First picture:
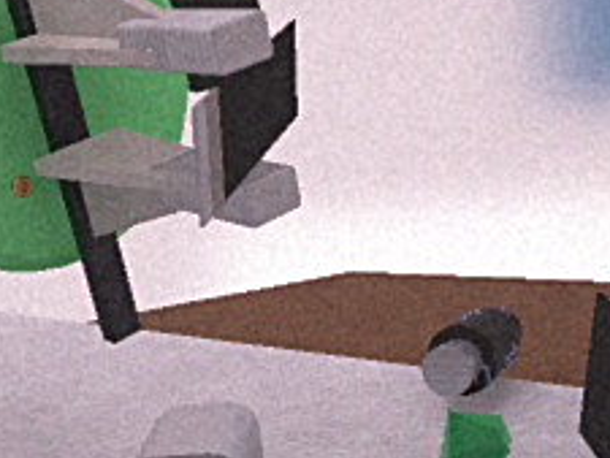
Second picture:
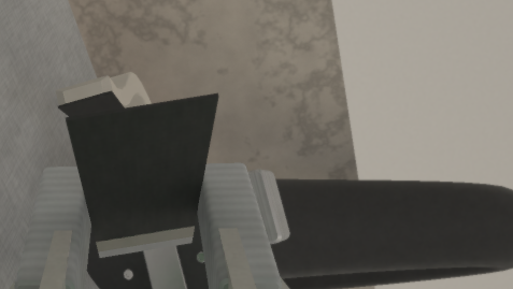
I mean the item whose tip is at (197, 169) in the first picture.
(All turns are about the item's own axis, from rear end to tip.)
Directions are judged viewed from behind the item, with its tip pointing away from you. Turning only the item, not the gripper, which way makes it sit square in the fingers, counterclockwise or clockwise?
clockwise
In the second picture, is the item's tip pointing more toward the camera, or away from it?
away
